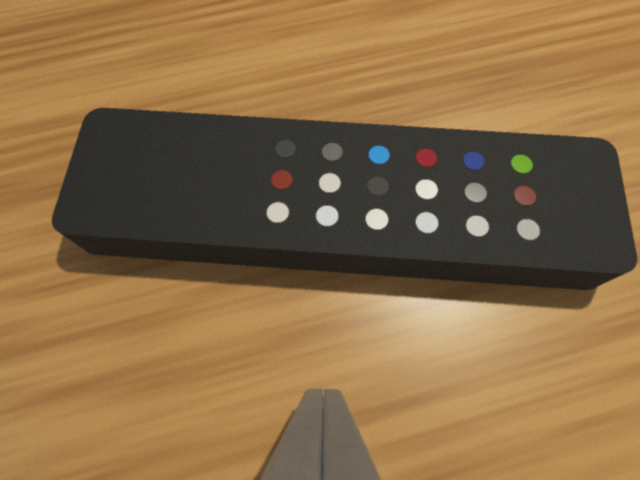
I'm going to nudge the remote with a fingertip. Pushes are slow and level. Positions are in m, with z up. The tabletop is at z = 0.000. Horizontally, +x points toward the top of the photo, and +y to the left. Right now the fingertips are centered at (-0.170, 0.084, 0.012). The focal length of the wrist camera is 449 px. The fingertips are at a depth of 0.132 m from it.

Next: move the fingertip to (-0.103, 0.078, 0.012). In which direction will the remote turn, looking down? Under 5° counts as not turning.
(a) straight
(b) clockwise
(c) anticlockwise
a
